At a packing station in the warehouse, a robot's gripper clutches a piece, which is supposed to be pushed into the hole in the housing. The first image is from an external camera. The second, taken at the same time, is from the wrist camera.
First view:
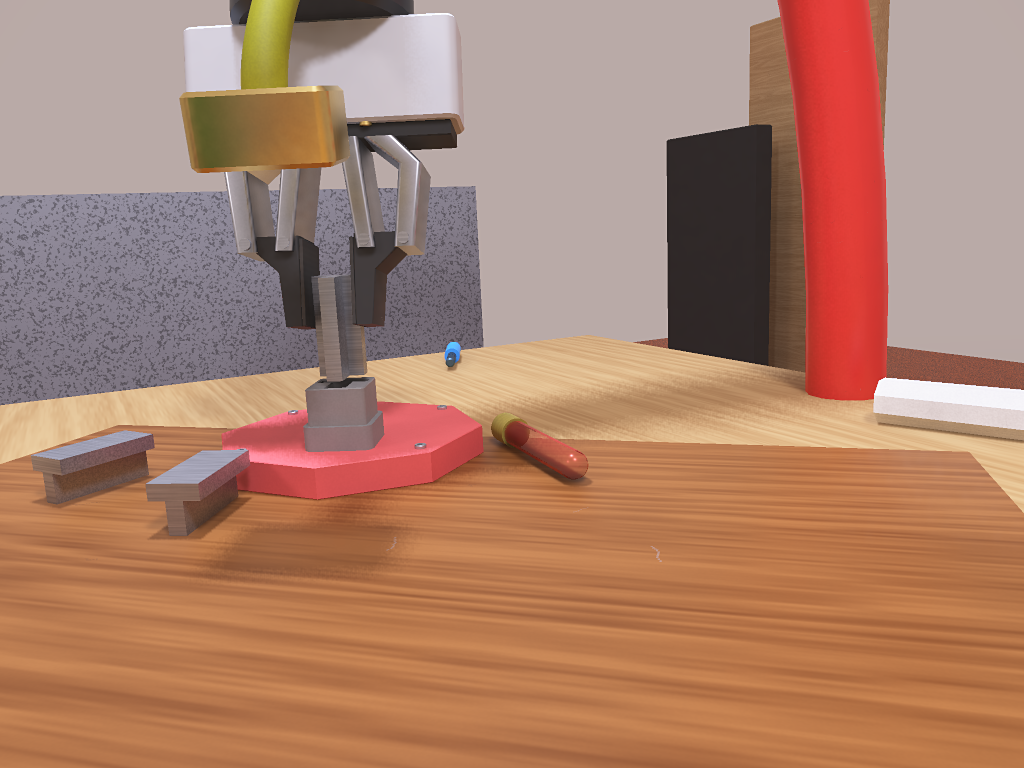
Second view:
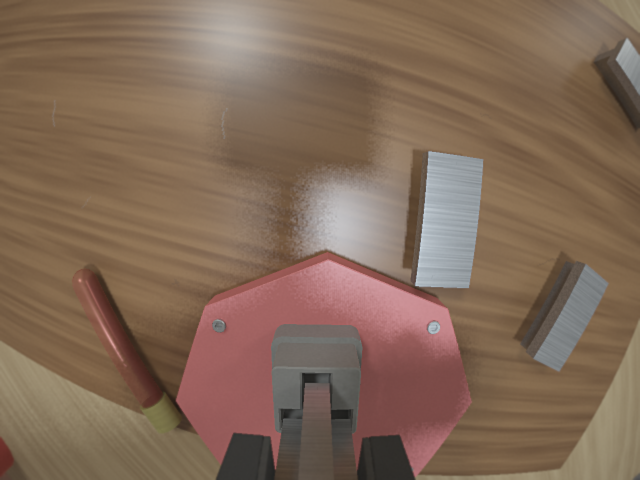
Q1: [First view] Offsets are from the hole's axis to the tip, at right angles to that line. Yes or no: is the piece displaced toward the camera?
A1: No
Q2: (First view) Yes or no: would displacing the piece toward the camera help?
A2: Yes
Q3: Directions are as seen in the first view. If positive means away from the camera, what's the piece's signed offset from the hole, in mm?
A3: +0.6 mm
